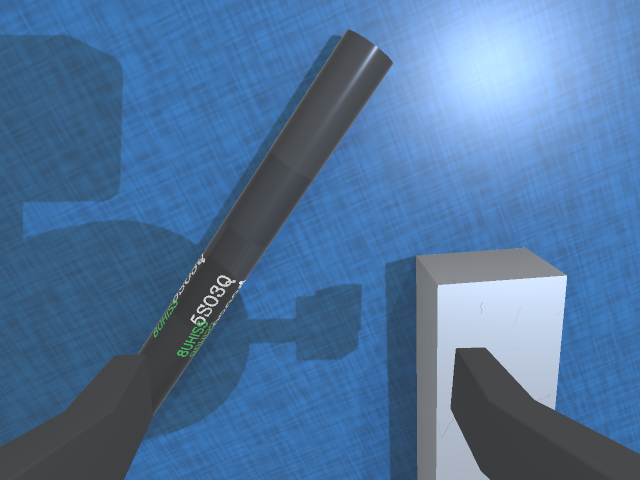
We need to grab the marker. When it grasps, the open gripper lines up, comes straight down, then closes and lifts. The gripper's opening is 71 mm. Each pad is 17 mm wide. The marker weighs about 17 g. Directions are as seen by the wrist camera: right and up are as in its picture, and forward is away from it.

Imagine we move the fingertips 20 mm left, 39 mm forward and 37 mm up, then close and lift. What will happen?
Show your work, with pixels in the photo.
Open fingertips: [130, 231] and [356, 229]
Their height above the table: 7 mm
Way in: clear.
The fingers overlap it by 9 mm from their tips.
Width at the pads: 29 mm
Once gripped, the pads press on it head-on.
Weight: about 17 g
Center of mass: [240, 242], 5 mm horizontally from the middle of where it's gripped
The pads can hold that.
Answer: It's held firmly, and lifts cleanly.

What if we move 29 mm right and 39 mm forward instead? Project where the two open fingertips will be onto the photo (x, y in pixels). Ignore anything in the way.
[287, 348] and [510, 344]

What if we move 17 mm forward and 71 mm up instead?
[172, 101] and [435, 101]

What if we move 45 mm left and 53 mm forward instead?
[72, 339] and [280, 335]
